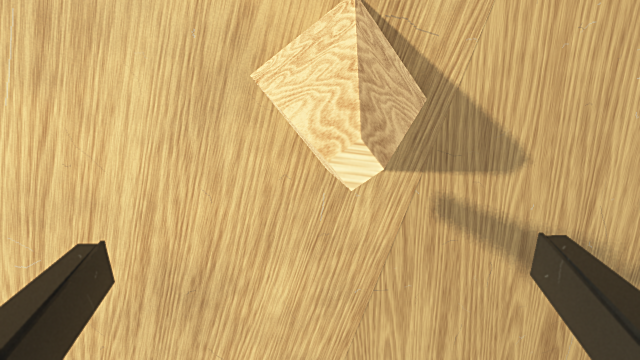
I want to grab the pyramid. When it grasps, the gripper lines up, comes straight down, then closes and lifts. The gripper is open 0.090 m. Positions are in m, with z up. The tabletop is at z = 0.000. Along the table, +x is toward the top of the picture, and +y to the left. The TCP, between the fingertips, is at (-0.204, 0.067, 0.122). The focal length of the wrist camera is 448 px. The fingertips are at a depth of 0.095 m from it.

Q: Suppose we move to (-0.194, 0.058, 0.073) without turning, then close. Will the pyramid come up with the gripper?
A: Yes
